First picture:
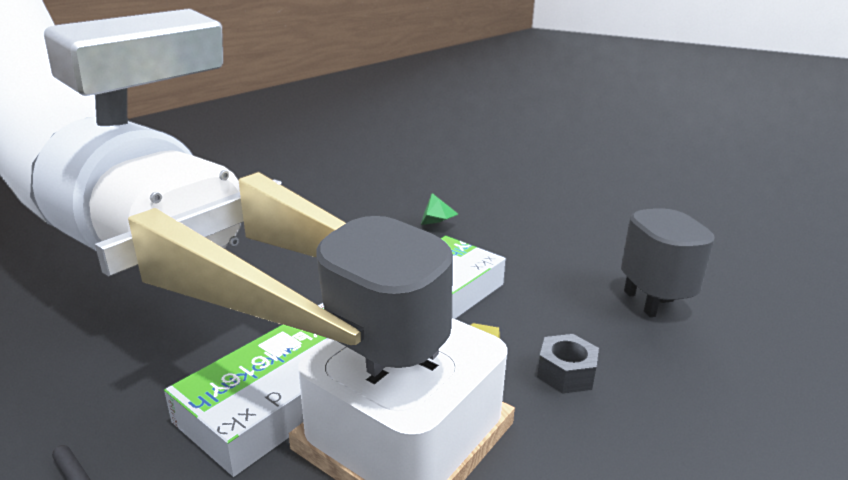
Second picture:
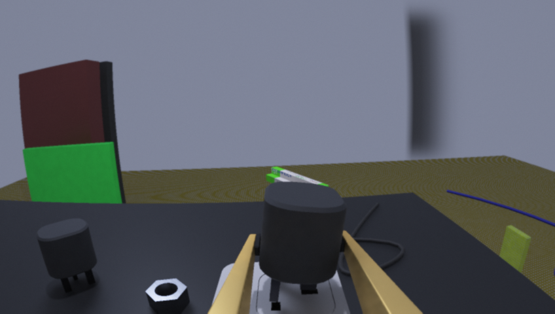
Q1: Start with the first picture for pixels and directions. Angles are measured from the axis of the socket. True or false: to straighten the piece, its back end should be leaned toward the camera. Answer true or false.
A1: false
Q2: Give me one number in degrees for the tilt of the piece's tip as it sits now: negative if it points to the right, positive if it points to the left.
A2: -2°
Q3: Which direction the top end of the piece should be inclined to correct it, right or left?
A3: It should be inclined to the right.
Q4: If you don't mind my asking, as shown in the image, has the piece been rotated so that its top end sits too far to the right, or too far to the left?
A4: Its top end sits 2° too far to the left.
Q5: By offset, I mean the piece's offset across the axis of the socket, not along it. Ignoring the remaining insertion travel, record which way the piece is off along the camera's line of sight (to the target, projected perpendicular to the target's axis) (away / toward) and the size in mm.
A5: Away, 1 mm
